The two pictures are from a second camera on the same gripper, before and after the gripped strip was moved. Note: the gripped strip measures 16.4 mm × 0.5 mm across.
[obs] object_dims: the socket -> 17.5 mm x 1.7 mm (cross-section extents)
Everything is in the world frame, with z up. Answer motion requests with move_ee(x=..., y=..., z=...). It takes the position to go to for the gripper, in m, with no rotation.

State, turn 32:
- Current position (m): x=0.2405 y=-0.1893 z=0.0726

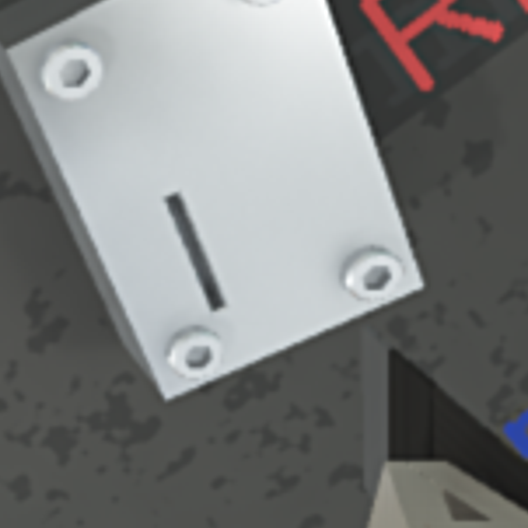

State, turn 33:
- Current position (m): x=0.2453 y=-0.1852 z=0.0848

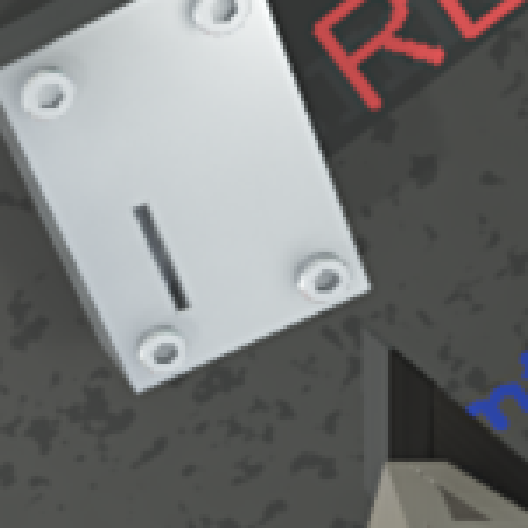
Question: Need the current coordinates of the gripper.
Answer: x=0.2453 y=-0.1852 z=0.0848

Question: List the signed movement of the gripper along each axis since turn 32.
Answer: x=0.0048 y=0.0041 z=0.0122

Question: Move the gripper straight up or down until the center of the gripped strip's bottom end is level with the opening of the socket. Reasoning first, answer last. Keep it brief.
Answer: Now at x=0.2453 y=-0.1852 z=0.0848
Move by x=0.0000 y=0.0000 z=-0.0547
x: 0.2453 + 0.0000 = 0.2453
y: -0.1852 + 0.0000 = -0.1852
z: 0.0848 - 0.0547 = 0.0301
Final answer: move_ee(x=0.2453, y=-0.1852, z=0.0301)
